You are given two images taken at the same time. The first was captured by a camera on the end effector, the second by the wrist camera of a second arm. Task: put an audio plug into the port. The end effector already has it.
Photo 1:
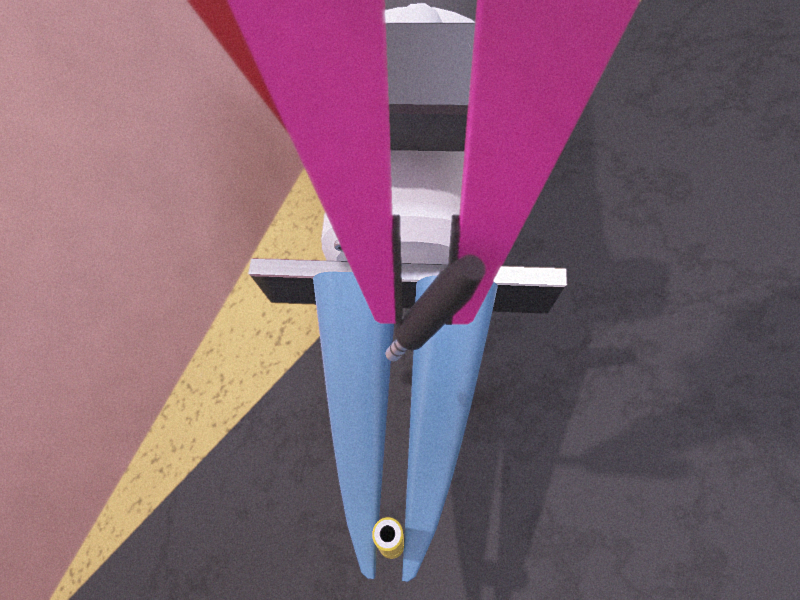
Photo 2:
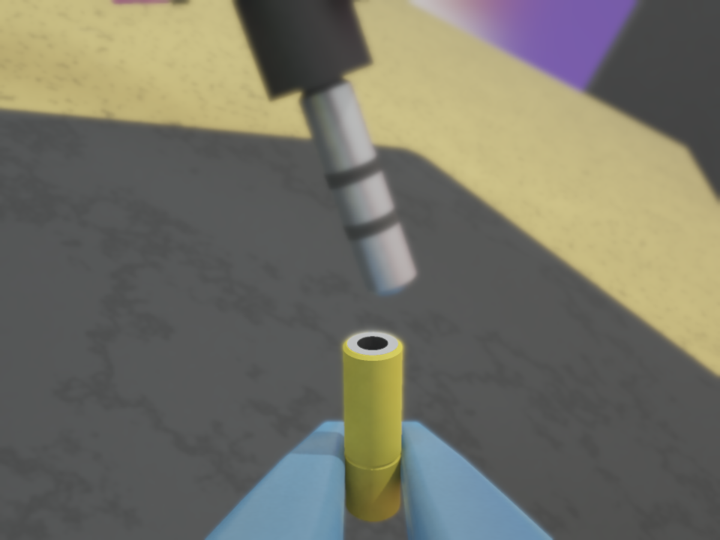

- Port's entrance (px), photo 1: (387, 533)
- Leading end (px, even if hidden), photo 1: (392, 354)
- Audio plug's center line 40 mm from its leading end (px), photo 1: (459, 281)
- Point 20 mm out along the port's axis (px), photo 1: (382, 521)
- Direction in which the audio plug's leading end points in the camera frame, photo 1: [-0.29, 0.39, 0.87]
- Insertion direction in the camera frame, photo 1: [0.03, 0.51, 0.86]
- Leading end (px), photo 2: (393, 287)
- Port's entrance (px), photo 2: (372, 343)
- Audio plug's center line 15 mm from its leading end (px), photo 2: (315, 66)
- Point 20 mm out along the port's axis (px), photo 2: (372, 181)
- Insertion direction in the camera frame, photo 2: [0.01, 0.93, 0.38]
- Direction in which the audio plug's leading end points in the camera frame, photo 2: [0.33, 0.90, 0.27]
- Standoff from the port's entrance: 22.3 mm
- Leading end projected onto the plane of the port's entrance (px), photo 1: (395, 389)

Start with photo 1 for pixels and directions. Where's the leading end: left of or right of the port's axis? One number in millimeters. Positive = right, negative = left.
1.7

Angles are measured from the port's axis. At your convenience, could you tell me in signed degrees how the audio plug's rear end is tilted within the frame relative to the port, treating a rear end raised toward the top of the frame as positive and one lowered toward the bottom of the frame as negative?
-6°

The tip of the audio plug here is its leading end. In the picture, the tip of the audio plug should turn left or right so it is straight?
right

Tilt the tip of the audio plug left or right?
Right

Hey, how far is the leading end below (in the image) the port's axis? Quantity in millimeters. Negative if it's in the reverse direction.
-35.6

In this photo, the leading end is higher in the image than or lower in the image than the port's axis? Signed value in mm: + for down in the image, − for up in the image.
-35.6

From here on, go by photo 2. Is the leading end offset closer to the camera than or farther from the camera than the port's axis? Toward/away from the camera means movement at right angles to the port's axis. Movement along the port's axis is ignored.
Closer

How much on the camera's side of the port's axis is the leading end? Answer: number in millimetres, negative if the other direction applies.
35.6
